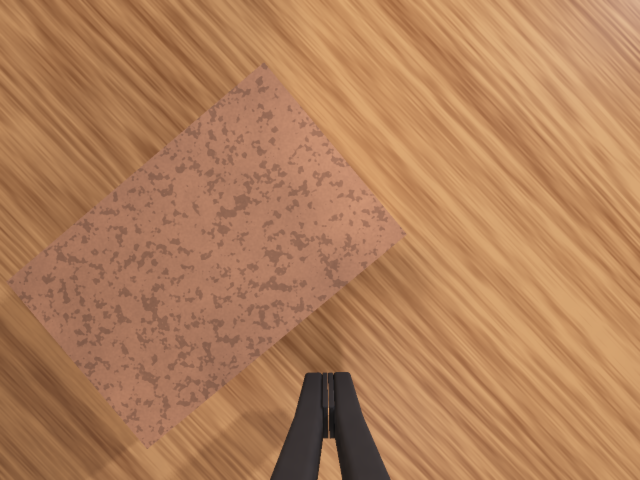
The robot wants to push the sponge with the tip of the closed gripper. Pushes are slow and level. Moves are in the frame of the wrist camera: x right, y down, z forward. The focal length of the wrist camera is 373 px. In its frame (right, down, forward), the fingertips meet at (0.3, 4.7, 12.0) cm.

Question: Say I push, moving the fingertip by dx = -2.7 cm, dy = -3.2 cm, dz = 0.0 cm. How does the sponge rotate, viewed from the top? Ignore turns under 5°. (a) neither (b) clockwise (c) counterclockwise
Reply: a

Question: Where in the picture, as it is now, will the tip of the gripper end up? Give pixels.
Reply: (244, 286)
